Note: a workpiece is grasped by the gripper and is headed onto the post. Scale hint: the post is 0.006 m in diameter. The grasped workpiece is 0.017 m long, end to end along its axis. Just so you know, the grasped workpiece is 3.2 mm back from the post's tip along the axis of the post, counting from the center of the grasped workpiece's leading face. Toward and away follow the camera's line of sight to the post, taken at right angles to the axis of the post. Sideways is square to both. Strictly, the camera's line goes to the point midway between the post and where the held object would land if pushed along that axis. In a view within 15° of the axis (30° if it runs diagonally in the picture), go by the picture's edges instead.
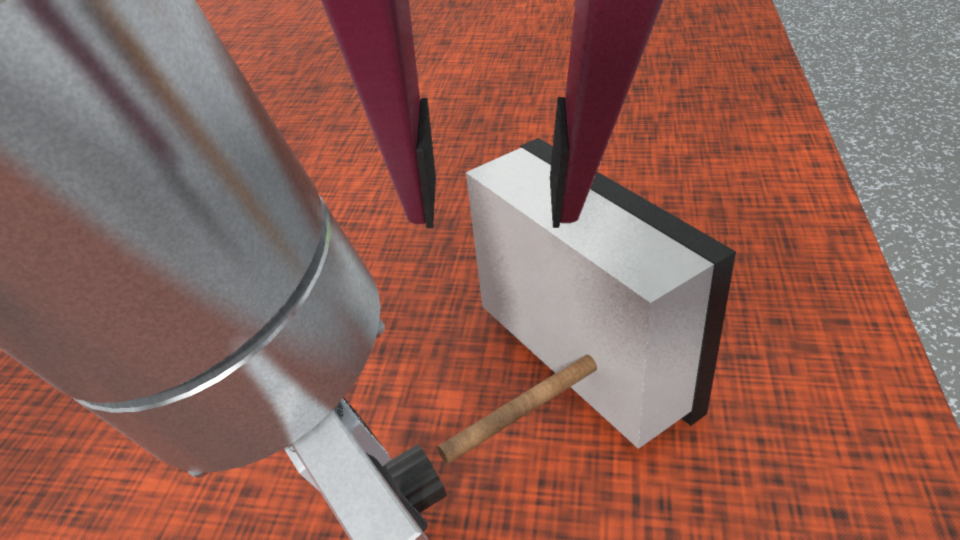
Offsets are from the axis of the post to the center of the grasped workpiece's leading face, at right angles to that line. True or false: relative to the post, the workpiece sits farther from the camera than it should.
True
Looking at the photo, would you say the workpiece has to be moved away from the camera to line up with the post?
No
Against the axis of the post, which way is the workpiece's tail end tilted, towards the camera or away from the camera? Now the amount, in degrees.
7 degrees away
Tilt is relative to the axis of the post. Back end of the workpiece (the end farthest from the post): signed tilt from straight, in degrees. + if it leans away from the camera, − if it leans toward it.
7°
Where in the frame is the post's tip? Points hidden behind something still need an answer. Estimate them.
[442, 455]
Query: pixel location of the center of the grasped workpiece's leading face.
[432, 469]
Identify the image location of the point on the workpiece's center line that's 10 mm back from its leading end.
[402, 487]
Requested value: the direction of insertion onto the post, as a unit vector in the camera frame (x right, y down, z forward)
[0.82, -0.42, 0.39]
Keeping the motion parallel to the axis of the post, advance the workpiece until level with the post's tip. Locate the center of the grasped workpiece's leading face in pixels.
[441, 464]
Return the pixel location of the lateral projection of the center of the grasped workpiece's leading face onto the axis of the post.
[433, 461]
